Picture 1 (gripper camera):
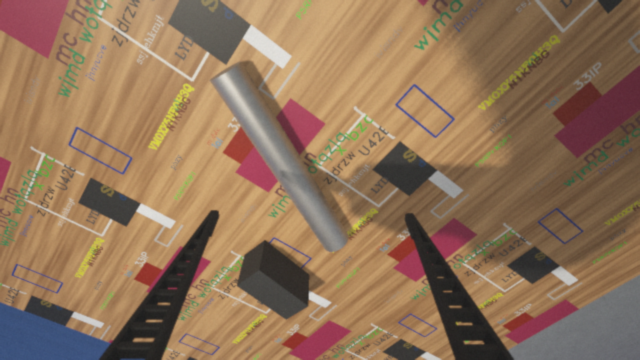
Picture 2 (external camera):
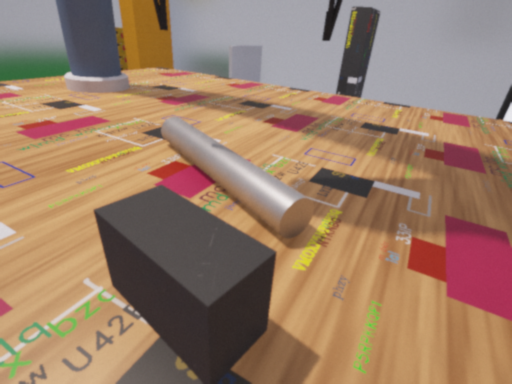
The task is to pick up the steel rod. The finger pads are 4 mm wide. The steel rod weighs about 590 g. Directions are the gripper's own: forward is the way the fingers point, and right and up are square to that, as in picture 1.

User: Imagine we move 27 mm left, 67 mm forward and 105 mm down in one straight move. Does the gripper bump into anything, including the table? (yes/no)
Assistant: no

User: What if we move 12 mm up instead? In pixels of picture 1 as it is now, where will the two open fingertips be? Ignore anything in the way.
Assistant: (216, 194) and (408, 197)

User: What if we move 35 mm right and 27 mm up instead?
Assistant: (283, 171) and (482, 174)

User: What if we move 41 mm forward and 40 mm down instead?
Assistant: (240, 223) and (383, 225)
